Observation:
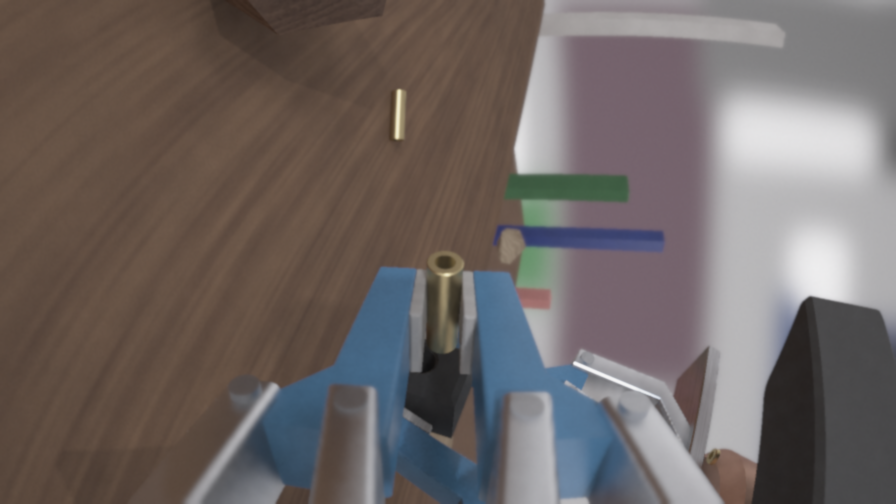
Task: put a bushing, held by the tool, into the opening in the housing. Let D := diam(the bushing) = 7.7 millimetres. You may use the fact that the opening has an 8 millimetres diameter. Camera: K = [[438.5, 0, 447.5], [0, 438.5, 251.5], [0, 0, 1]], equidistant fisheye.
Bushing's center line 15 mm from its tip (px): (443, 298)
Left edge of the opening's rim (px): (405, 359)
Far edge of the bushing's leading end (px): (441, 329)
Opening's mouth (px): (420, 359)
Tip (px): (441, 341)
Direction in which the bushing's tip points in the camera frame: [-0.04, 0.77, 0.63]
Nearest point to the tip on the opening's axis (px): (420, 334)
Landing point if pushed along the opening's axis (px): (440, 365)
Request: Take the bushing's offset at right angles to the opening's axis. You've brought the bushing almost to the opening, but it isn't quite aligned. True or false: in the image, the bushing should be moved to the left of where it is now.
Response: True
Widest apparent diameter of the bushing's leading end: 31 px
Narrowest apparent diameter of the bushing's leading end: 24 px
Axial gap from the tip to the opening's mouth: 10 mm
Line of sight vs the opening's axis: 37 degrees
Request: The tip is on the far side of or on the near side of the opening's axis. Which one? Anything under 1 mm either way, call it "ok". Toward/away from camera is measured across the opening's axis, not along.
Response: Near side
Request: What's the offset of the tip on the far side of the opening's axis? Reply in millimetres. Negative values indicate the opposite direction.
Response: -2
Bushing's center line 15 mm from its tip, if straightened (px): (443, 298)
